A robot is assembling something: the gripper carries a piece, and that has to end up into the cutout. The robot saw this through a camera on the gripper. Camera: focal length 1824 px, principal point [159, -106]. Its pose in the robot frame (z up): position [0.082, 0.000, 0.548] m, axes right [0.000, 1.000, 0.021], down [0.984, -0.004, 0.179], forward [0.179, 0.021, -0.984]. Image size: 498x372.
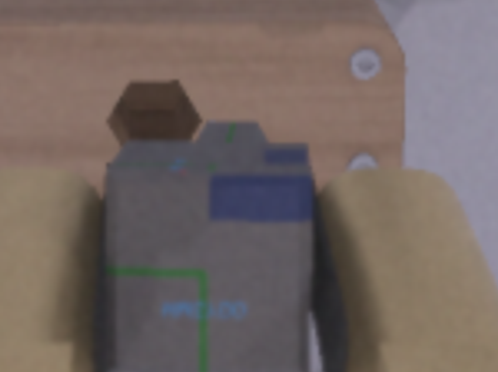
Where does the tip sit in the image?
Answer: [231, 163]
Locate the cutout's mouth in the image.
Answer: [154, 121]
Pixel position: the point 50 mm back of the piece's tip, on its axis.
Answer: [217, 231]
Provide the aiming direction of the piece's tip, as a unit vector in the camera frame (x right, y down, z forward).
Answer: [0.07, 0.02, 1.00]
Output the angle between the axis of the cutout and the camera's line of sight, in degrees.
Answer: 17°
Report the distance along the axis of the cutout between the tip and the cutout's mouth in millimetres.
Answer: 21.9 mm
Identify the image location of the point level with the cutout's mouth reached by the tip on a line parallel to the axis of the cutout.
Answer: [221, 108]
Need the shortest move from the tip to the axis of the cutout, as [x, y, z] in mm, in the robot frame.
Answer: [1.6, -8.8, 0.0]
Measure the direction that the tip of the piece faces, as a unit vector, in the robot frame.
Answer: [0.20, 0.09, -0.98]
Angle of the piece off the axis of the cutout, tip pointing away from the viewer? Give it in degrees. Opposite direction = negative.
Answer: +12
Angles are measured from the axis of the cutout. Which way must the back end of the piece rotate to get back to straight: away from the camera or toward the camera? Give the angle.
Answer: Away from the camera, 12°
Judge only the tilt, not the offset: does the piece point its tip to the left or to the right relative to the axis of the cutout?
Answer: Right
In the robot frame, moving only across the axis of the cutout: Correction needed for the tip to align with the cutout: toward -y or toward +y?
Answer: -y
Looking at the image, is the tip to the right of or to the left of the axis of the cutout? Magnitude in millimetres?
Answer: Right, 8.9 mm
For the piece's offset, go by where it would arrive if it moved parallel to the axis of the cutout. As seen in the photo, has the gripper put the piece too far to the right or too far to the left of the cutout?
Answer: It has put it too far to the right.
